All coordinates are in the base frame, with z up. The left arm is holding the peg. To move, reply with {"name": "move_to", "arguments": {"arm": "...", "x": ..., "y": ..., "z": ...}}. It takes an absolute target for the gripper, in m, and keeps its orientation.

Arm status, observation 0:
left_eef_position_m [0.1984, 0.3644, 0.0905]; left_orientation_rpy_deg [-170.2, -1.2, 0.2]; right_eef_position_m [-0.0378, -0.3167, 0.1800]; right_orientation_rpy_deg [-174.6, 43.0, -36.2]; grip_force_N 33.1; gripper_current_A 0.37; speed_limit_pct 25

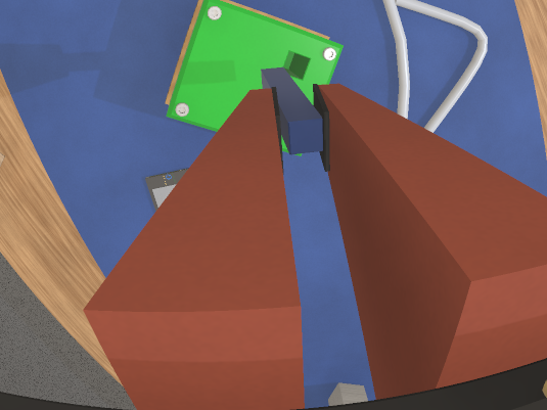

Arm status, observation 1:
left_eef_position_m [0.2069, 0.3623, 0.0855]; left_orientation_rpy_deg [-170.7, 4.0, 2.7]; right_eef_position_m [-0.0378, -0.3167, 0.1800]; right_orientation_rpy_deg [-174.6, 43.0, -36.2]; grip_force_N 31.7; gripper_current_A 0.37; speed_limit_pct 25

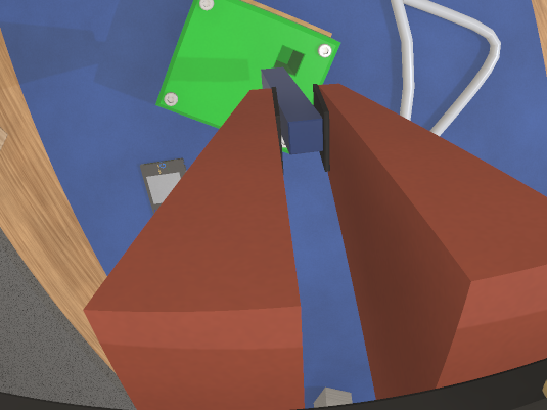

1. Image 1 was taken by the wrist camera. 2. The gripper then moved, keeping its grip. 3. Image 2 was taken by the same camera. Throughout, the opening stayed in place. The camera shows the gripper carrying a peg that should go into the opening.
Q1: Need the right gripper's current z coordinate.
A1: 0.1800
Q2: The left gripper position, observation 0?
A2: [0.1984, 0.3644, 0.0905]
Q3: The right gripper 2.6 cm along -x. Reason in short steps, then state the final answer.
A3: Now at [-0.0378, -0.3167, 0.1800]
Move by [-0.0260, 0.0000, 0.0000]
x: -0.0378 - 0.0260 = -0.0638
y: -0.3167 + 0.0000 = -0.3167
z: 0.1800 + 0.0000 = 0.1800
Answer: {"name": "move_to", "arguments": {"arm": "right", "x": -0.0638, "y": -0.3167, "z": 0.1800}}
